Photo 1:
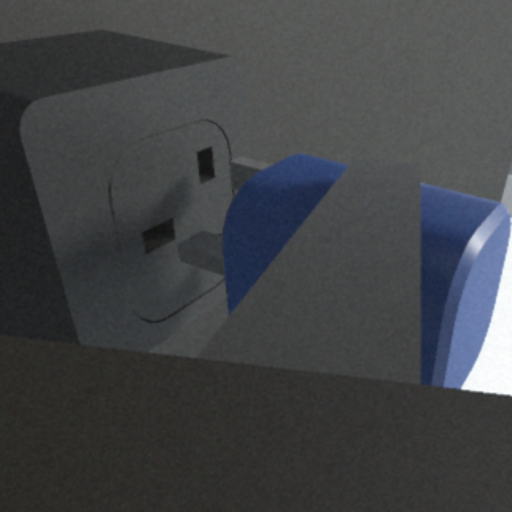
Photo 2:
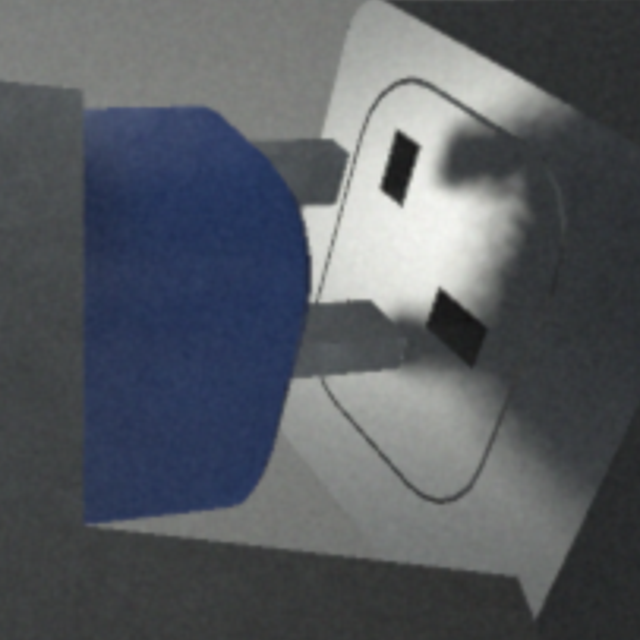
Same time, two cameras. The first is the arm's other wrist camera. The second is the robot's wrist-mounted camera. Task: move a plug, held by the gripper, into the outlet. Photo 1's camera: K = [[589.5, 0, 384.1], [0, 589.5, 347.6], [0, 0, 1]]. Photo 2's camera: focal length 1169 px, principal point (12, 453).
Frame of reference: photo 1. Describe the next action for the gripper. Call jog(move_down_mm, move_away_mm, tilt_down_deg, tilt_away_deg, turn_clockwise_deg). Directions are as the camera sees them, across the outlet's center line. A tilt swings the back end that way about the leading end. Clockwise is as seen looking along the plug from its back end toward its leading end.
jog(0.3, -0.1, 1, -1, 0)
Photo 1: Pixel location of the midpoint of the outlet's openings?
(183, 223)
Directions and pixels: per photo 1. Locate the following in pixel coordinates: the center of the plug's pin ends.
(211, 232)
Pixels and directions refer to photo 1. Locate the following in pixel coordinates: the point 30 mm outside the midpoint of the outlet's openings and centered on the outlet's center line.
(293, 260)
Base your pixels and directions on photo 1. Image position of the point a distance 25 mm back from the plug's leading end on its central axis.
(307, 261)
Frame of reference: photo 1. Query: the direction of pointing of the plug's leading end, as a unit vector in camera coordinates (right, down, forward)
[-0.90, -0.31, 0.30]
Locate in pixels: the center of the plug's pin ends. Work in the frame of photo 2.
(354, 299)
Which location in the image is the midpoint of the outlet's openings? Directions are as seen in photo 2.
(417, 293)
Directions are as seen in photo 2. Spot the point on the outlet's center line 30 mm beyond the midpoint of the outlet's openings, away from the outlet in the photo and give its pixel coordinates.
(176, 314)
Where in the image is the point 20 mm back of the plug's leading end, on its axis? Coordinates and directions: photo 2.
(189, 311)
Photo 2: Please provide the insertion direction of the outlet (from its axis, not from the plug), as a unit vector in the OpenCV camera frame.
[0.95, -0.11, 0.27]
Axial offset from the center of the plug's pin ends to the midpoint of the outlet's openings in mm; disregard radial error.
8.1 mm
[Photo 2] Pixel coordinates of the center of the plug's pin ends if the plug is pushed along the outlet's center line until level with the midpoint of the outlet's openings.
(416, 293)
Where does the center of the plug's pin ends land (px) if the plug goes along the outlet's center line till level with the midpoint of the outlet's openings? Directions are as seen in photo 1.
(183, 222)
